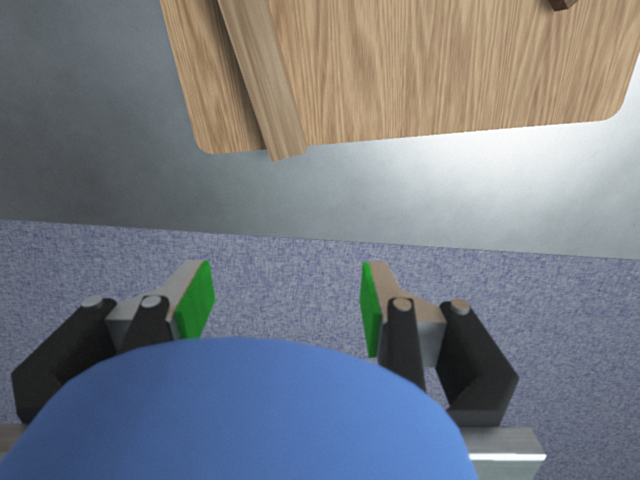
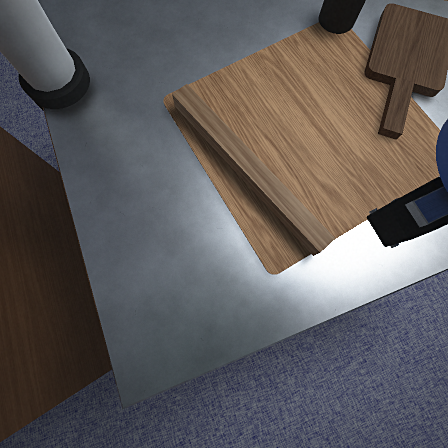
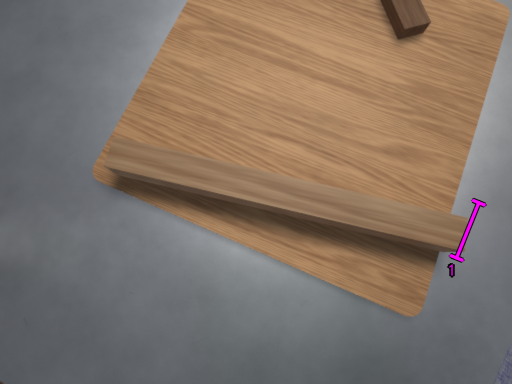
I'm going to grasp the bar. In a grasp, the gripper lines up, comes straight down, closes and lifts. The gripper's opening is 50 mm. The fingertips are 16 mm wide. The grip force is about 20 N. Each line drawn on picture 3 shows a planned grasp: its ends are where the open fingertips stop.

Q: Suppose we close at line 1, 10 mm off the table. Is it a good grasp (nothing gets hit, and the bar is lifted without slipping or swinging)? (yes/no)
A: no
